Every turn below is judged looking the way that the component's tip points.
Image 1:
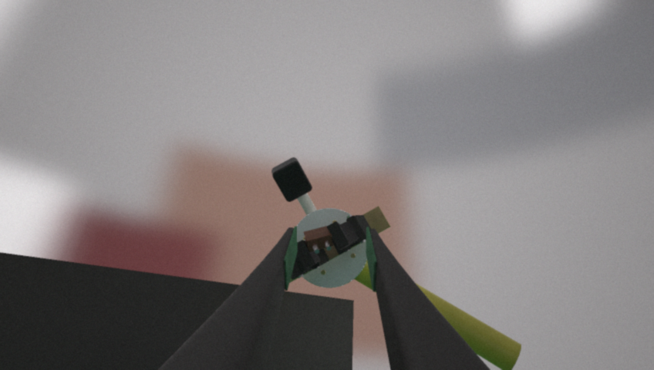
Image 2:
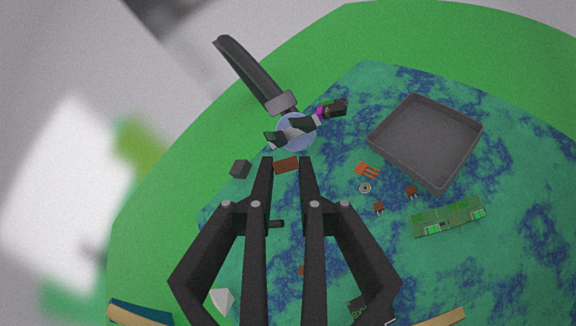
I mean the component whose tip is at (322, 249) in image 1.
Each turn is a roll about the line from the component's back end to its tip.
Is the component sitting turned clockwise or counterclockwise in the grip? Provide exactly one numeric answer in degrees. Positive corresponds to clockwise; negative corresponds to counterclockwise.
-16
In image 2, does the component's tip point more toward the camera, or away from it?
away
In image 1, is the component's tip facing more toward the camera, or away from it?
toward
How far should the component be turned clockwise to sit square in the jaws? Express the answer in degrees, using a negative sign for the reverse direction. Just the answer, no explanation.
16
